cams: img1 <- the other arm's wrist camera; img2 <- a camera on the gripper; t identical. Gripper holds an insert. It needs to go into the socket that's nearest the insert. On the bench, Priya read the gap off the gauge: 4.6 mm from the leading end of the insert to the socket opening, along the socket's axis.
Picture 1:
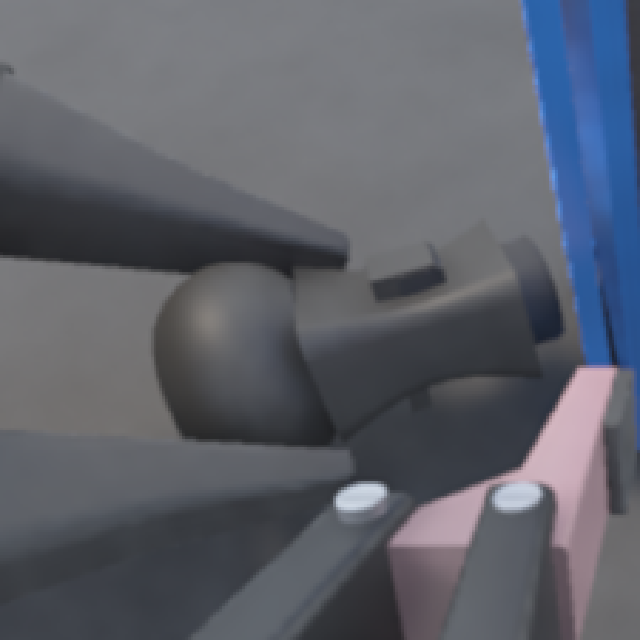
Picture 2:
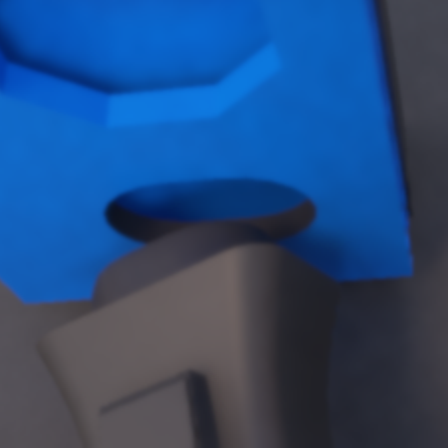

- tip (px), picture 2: (184, 265)
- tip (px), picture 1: (546, 285)
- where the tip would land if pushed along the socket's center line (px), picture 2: (186, 228)
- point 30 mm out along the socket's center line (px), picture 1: (401, 312)
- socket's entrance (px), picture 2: (210, 215)
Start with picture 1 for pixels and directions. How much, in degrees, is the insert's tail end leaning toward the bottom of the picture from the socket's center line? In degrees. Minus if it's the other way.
7
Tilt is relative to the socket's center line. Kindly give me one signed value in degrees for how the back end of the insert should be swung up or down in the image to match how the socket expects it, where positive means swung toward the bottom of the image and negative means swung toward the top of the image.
-7°
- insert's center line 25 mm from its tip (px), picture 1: (410, 325)
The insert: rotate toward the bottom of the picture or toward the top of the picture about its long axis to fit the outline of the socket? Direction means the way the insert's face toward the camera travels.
down
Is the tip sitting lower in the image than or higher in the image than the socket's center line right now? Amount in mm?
0.5 mm higher
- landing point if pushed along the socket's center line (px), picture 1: (571, 281)
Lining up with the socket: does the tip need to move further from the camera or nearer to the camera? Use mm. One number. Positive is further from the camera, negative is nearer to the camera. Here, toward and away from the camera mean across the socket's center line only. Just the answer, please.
-4.9
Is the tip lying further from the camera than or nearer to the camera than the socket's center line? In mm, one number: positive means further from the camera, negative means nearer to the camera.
4.9
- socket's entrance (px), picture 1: (571, 284)
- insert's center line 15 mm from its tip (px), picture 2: (203, 392)
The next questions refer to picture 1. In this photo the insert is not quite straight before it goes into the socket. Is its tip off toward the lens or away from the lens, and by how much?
Away from the lens, 9°
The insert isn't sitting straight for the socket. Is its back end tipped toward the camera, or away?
Toward
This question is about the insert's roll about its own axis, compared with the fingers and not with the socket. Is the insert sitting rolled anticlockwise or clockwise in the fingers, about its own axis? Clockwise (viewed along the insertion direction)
anticlockwise
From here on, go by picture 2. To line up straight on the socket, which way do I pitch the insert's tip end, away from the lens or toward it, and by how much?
Toward the lens, 4°
